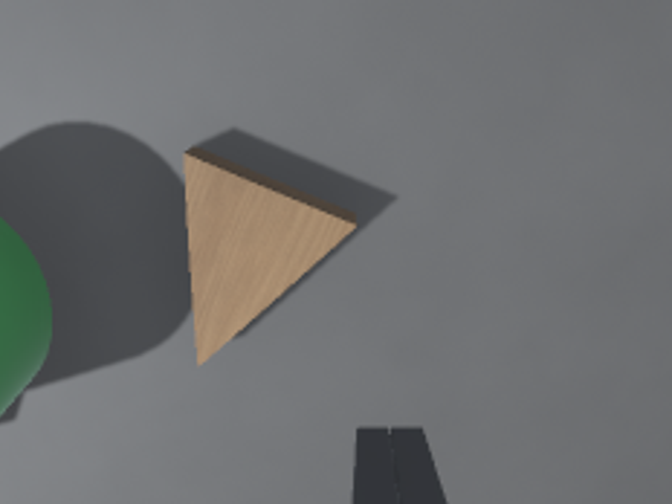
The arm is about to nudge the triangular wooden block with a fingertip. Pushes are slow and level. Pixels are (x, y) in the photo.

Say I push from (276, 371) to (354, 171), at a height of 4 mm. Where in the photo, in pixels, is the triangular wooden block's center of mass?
(247, 245)

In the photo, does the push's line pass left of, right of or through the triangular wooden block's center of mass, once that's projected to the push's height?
Right of it

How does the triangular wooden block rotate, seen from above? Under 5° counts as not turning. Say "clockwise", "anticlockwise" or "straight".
anticlockwise
